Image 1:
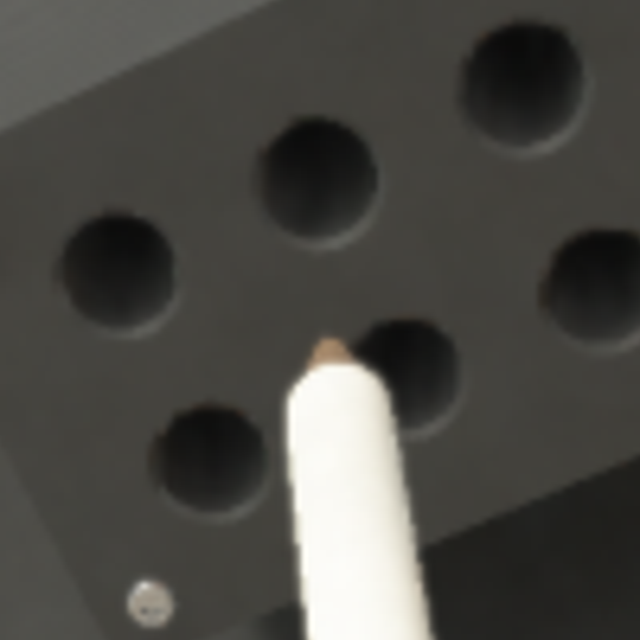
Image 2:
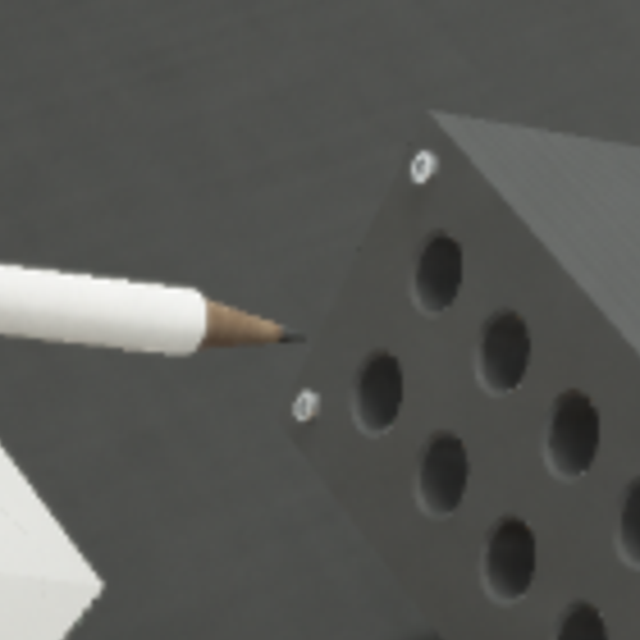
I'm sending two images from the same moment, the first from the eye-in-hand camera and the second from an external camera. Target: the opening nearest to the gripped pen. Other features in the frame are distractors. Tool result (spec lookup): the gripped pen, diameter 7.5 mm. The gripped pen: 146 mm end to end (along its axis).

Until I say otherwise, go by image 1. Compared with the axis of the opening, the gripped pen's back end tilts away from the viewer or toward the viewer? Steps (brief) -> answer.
If it were straight, the gripped pen would be seen about 22° from end-on
It's seen about 20° from end-on
Its back end leans 22 - 20 = 2° toward the viewer, so its leading end points away from the viewer
Answer: toward
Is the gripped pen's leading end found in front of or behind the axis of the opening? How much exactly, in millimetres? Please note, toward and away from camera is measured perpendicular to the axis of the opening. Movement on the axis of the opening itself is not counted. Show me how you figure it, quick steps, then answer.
Image 1: leading end at (327, 333), opening at (317, 183)
Image 2: leading end at (304, 337), opening at (501, 352)
Let g be the gap along the axis, d the offset away from image 1's camera, and s the offset to the right in image 1
s ≈ 0.4 mm
In image 1 it looks 10.6 mm out along the axis: 0.34 g + 0.94 d = 10.6
In image 2 it looks 23.0 mm out along the axis: 0.8 g + 0.47 d - 0.37 s = 23.0
Solving: g = 28.3 mm, d = 1.0 mm
Answer: behind, 1.0 mm
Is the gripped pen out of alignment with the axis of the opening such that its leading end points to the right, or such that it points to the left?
left
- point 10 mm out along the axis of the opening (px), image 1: (319, 228)
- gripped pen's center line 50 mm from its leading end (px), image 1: (365, 607)
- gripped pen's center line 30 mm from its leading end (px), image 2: (90, 311)
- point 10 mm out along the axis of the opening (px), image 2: (434, 344)
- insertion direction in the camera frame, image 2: [0.67, 0.16, 0.72]
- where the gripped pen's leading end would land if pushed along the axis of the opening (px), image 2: (496, 360)
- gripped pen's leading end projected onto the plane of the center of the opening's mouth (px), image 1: (322, 198)
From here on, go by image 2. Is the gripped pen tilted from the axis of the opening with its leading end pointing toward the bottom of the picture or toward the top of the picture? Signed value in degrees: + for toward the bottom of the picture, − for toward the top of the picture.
0
